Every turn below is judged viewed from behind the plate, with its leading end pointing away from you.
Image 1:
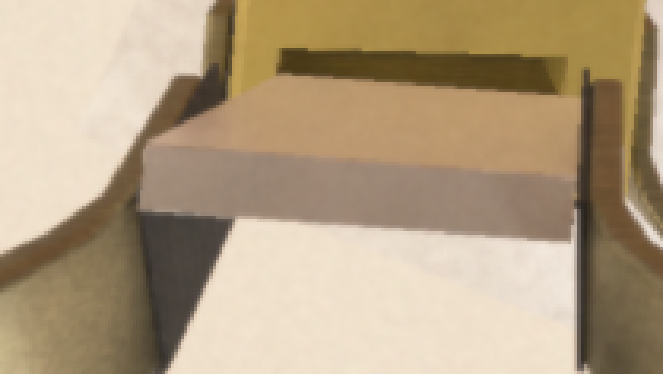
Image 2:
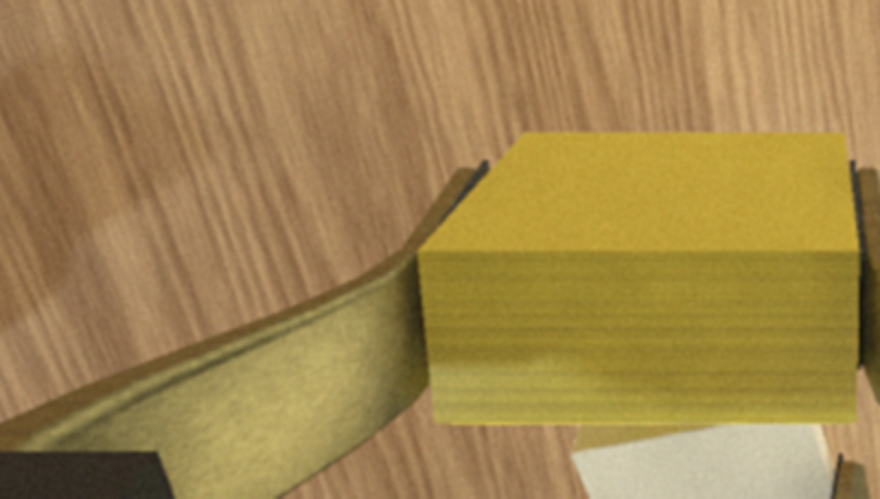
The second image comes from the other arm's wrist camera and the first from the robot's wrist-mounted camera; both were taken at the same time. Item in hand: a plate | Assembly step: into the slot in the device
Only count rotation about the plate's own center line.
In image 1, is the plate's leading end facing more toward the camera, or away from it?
away

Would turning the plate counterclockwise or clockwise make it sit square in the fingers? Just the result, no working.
counterclockwise
